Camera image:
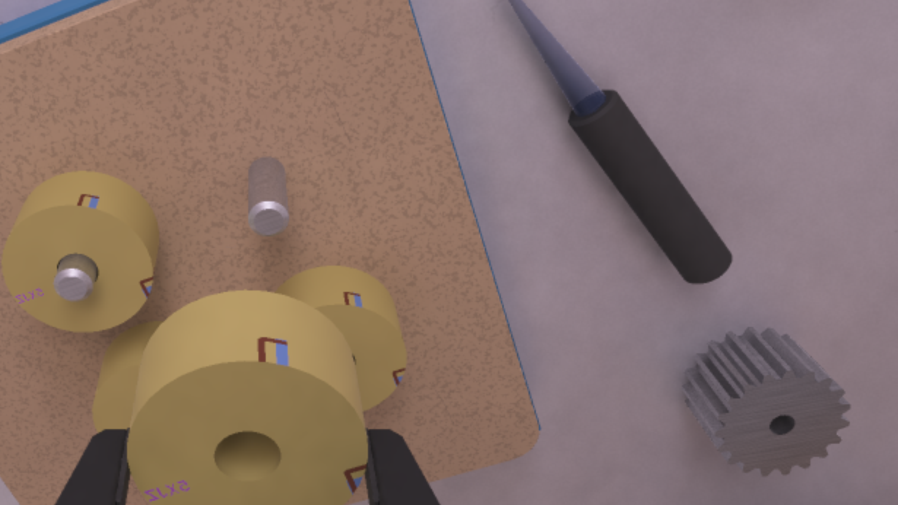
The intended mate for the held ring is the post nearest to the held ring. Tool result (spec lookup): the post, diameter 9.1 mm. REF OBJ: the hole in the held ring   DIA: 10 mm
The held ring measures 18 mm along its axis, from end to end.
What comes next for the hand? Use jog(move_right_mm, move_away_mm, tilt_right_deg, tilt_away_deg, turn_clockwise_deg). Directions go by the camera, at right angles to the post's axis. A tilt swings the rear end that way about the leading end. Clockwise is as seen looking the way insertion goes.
jog(4.6, 1.4, 0, 0, 0)

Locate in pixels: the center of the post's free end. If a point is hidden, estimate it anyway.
(268, 221)

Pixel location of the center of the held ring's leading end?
(247, 378)

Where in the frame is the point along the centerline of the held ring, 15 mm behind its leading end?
(247, 442)

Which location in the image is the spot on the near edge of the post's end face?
(268, 208)

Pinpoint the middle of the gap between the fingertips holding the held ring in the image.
(247, 437)

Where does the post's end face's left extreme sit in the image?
(253, 222)

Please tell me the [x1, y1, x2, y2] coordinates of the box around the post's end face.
[253, 208, 283, 234]

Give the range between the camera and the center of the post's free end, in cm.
19.7 cm

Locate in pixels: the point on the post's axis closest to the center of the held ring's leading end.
(275, 384)

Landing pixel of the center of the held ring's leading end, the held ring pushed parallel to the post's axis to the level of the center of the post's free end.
(247, 216)
